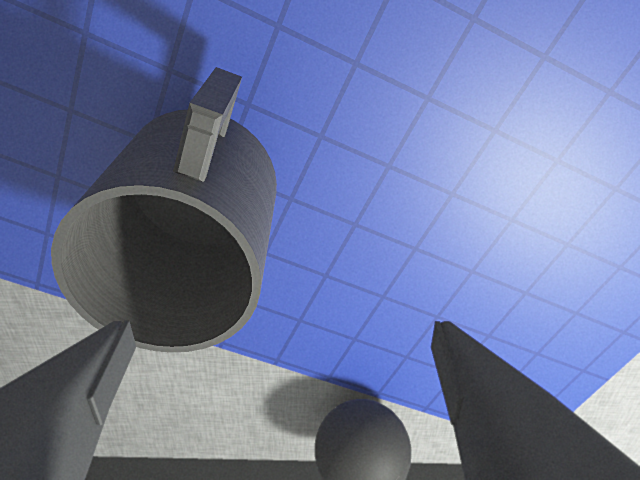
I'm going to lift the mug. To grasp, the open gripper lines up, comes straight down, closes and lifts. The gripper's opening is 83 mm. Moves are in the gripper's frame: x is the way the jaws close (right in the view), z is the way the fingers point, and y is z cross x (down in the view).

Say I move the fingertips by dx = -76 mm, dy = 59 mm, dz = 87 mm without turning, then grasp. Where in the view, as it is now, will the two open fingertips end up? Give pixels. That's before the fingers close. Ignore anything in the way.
(58, 299) and (228, 299)

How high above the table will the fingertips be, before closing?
55 mm

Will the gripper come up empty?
Yes

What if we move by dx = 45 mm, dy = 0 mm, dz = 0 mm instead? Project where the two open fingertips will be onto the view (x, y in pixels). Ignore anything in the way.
(295, 333) and (593, 333)

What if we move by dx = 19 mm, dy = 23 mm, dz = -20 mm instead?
(198, 447) and (507, 448)

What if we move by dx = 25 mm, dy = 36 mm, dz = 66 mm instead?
(256, 288) and (449, 288)
